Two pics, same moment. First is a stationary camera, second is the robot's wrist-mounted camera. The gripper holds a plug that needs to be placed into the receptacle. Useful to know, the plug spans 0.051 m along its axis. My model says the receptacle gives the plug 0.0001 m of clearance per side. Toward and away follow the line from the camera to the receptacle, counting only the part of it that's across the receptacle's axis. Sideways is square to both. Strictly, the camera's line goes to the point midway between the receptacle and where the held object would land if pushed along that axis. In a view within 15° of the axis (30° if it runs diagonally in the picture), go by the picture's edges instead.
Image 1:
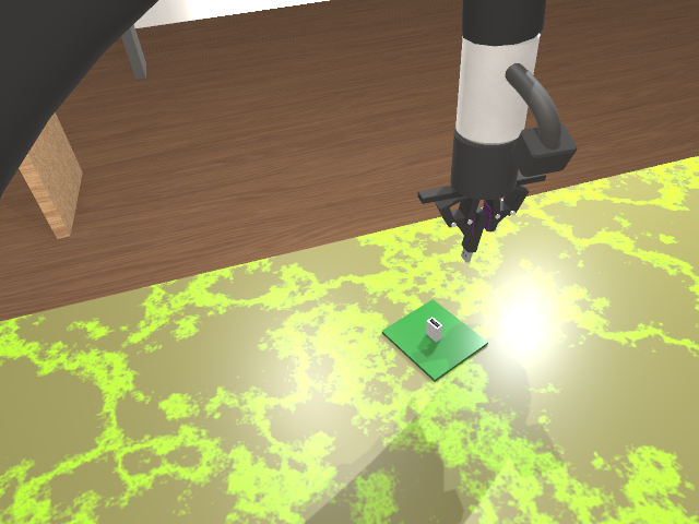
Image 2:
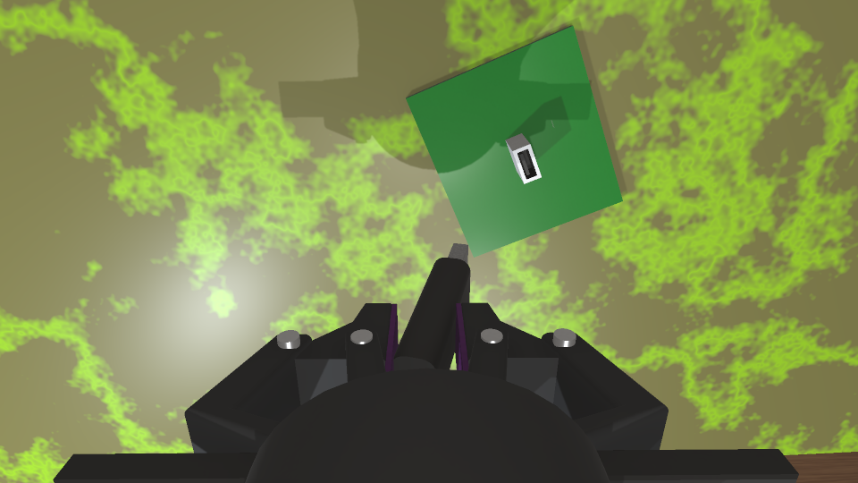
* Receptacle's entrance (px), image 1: x=434, y=323
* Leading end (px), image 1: x=465, y=259
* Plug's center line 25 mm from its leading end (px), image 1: x=472, y=236
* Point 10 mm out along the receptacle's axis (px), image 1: x=435, y=316
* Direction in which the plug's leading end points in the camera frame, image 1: [-0.16, 0.86, 0.49]
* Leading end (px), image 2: x=460, y=260
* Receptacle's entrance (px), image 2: x=527, y=164
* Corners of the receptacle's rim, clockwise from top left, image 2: x=516, y=153, x=528, y=148, x=537, y=175, x=526, y=179
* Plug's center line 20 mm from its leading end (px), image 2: x=446, y=300
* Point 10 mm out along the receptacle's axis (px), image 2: x=531, y=171
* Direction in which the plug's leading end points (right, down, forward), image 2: [0.25, -0.50, 0.83]
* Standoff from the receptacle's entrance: 69.5 mm
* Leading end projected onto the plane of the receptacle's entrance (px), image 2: x=450, y=188
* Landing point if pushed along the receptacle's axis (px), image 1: x=459, y=309
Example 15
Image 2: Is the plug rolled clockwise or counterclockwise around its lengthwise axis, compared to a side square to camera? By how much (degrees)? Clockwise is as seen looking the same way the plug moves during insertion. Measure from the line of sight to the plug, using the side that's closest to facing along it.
16° counterclockwise
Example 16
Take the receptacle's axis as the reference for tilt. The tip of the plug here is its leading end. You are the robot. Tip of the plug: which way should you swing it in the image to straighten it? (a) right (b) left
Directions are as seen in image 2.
b
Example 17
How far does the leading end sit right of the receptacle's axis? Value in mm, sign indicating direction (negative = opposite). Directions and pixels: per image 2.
-33.2
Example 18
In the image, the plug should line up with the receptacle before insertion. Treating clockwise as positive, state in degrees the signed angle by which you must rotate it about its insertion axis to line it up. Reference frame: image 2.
-23°
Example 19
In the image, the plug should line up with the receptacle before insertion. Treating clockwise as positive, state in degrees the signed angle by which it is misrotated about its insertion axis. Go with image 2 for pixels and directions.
+23°
